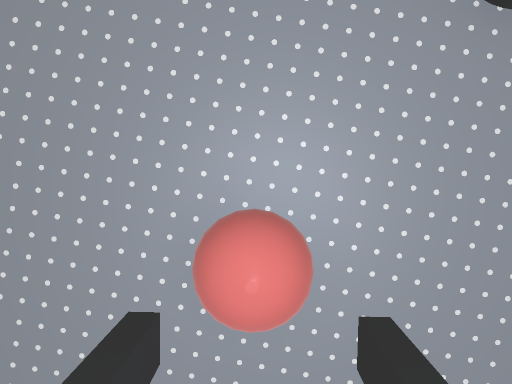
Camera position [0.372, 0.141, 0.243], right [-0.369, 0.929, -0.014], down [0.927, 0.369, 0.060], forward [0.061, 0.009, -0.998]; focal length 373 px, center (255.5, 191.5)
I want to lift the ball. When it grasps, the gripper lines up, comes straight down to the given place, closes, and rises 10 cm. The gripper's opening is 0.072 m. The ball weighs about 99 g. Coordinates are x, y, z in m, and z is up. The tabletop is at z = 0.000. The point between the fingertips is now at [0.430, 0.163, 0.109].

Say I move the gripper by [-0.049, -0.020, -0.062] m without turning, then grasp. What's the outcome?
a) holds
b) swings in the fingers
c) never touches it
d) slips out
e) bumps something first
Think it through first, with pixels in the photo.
Open fingertips: [190, 186] and [327, 188]
Their height above the table: 0.048 m
Way in: clear.
Between the pads: nothing. They close 0.006 m to the side of it.
Answer: c
